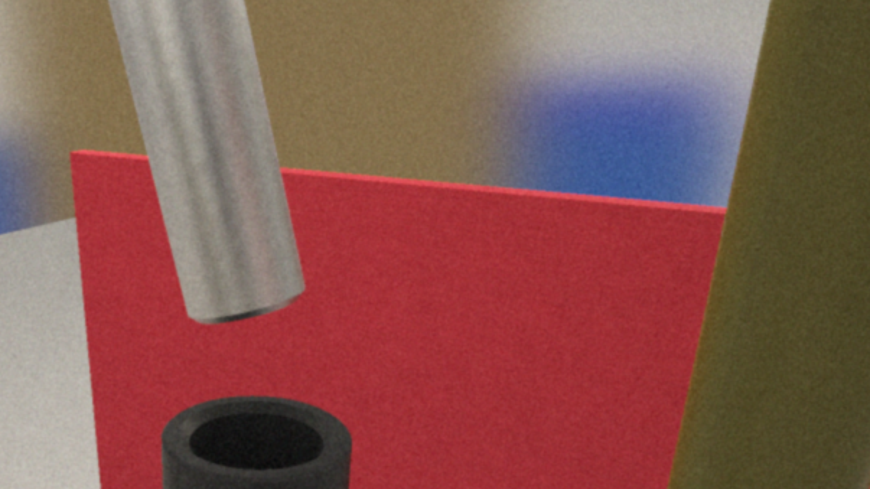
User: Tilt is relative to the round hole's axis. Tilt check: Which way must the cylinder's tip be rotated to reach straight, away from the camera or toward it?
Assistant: The tip must be rotated 7° away from the camera.
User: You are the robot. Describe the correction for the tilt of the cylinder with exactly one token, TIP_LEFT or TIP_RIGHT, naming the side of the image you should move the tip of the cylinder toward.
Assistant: TIP_LEFT
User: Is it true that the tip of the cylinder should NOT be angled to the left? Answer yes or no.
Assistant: no
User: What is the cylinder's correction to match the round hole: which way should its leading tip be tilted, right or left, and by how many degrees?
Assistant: Left, 14 degrees
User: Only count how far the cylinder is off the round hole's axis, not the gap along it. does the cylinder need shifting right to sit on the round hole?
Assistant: yes
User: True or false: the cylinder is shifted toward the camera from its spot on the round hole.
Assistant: False
